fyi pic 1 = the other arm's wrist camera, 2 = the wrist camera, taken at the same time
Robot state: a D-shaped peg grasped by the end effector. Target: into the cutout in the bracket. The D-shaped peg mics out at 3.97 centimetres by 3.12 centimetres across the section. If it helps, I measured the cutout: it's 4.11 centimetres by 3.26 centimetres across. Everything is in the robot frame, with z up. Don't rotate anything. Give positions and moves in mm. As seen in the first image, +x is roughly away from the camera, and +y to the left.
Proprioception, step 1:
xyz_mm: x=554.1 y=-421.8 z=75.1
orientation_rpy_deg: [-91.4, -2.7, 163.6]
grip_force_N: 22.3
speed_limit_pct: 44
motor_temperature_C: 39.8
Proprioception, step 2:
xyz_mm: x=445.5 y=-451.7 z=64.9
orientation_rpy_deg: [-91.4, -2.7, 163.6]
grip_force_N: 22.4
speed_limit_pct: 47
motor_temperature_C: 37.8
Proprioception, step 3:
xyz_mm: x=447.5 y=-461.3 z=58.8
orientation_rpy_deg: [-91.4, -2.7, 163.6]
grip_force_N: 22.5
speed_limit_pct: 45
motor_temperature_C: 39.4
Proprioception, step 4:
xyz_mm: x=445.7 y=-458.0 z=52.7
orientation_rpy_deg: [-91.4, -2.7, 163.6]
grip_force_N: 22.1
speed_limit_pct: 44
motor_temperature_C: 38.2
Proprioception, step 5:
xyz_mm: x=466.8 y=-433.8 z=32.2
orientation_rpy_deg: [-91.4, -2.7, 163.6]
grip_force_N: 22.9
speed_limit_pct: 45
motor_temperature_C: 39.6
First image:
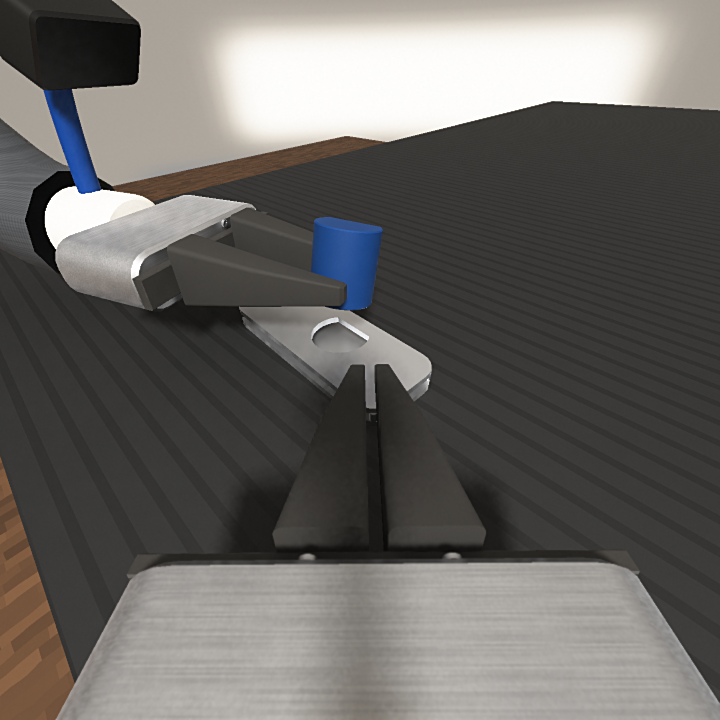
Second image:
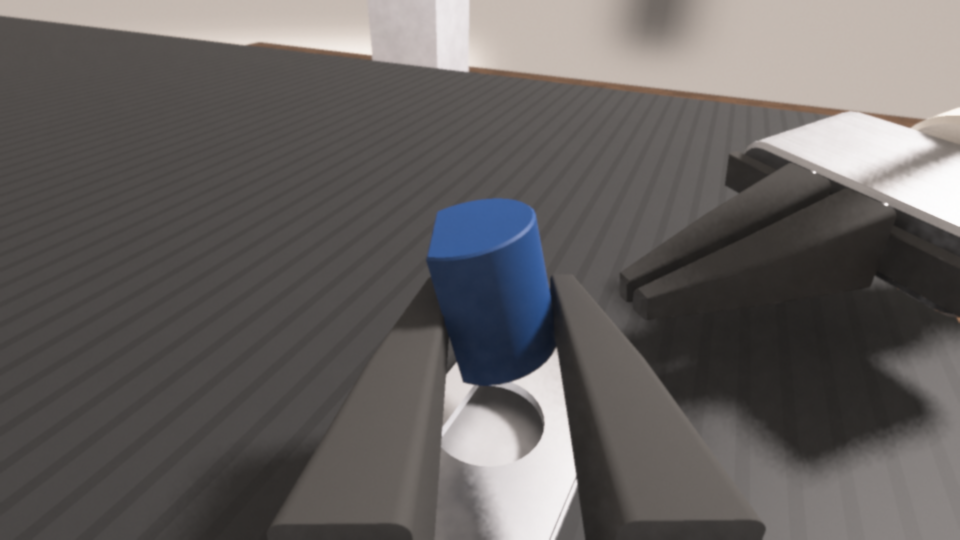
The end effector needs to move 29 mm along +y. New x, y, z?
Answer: x=466.8 y=-404.8 z=32.2
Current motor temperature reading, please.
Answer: 39.6 C
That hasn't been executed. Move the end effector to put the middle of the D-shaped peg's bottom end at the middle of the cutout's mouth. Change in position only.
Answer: x=3.5 y=2.2 z=-30.9
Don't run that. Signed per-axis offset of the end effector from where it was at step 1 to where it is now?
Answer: x=-87.3 y=-12.0 z=-42.9
